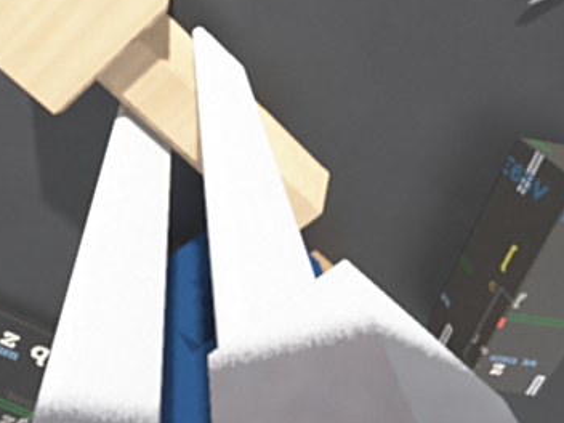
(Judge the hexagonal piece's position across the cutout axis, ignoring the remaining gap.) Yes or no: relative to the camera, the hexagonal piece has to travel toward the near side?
No

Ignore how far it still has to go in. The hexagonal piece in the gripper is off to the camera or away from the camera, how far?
To the camera, 8.1 mm.

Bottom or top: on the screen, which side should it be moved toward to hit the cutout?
bottom

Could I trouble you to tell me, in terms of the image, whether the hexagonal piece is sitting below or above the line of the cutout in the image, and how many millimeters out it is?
Above, 36.1 mm
